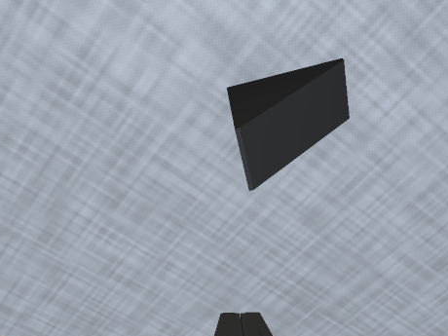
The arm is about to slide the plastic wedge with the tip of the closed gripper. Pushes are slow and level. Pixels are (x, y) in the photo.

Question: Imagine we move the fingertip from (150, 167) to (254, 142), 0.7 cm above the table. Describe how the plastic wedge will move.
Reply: It slides, and turns counterclockwise by about 30° (seen from above).
